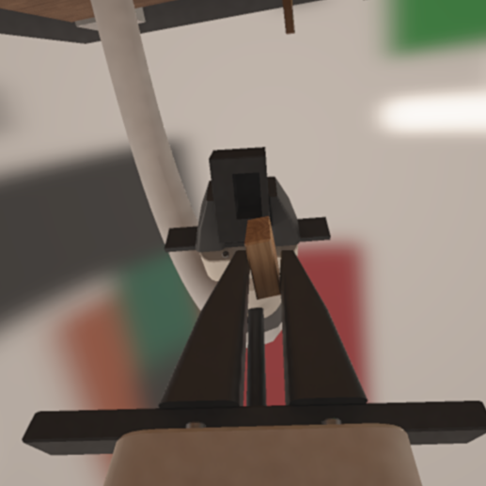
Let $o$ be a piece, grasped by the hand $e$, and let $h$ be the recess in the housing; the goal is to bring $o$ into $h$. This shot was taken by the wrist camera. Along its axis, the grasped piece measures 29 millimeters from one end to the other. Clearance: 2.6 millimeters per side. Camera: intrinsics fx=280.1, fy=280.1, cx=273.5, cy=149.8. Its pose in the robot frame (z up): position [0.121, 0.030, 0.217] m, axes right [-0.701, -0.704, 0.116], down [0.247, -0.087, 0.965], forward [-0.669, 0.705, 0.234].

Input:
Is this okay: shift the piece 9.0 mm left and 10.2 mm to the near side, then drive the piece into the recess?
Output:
No. Tilt the piece's rear end 11.1 deg to the far side, pivoting on its leading end. Turn it 7.6 deg clockwise, as seen from its rear end. Then make that move, and guide it straight in.
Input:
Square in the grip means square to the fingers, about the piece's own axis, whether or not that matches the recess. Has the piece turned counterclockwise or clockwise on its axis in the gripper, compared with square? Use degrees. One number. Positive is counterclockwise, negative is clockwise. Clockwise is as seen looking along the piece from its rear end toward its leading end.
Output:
11.3
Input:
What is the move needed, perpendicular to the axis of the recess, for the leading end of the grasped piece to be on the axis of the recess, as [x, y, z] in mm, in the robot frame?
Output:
[5.9, 4.5, -11.4]
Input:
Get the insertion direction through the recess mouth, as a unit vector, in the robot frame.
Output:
[-0.67, 0.74, -0.06]
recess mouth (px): (247, 196)
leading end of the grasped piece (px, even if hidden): (263, 240)
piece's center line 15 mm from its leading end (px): (263, 254)
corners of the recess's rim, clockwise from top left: (232, 174), (259, 172), (262, 217), (236, 219)
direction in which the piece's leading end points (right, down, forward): [-0.04, -0.10, 0.99]
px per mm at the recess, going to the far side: 1.5
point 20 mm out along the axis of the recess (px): (246, 213)
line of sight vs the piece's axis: 23.4 deg
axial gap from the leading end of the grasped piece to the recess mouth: 29.9 mm
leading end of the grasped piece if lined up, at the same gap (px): (245, 223)
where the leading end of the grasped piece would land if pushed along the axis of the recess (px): (262, 211)
